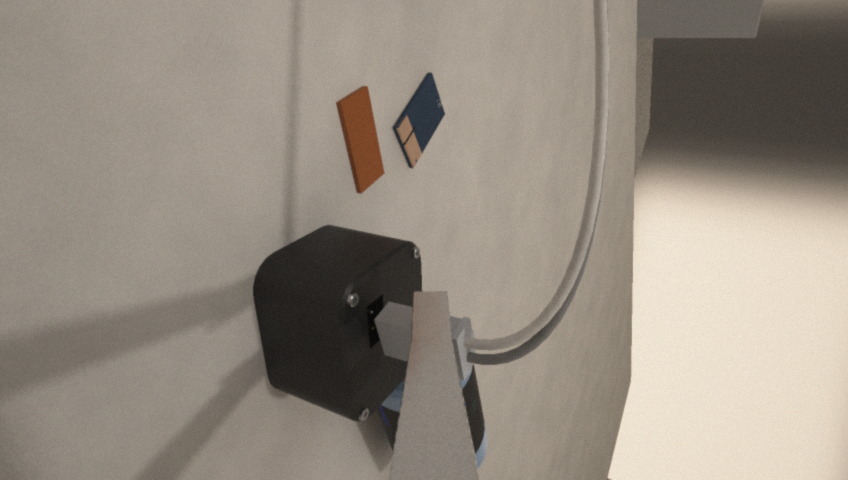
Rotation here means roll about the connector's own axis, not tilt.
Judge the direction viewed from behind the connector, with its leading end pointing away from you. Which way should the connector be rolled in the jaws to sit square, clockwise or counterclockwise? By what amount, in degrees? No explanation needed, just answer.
Clockwise, 13 deg
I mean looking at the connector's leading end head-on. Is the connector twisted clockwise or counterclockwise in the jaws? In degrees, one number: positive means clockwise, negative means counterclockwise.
13
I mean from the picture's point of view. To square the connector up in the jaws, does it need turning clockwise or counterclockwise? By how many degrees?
Clockwise, 13 deg
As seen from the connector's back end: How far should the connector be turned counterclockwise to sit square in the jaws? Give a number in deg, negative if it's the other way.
-13
